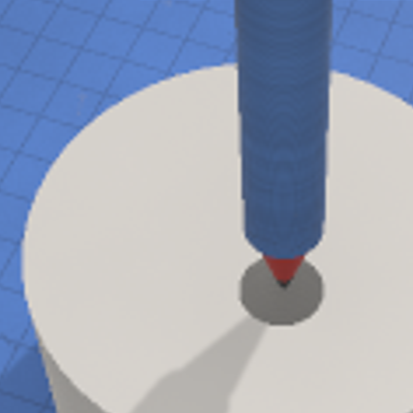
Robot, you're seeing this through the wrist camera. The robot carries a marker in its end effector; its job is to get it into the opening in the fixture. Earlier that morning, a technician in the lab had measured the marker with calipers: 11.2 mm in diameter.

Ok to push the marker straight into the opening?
Yes. It's lined up and straight, so push it straight in.
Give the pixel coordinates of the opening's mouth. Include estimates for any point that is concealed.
(281, 289)
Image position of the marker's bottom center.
(283, 285)
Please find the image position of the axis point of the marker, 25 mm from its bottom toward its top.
(283, 183)
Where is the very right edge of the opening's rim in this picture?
(324, 289)
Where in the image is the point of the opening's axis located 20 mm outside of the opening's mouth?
(281, 210)
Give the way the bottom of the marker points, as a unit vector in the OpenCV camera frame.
[0.00, 0.59, 0.81]
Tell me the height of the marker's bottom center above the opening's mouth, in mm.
1.0
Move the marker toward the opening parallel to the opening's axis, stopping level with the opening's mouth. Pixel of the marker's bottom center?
(283, 289)
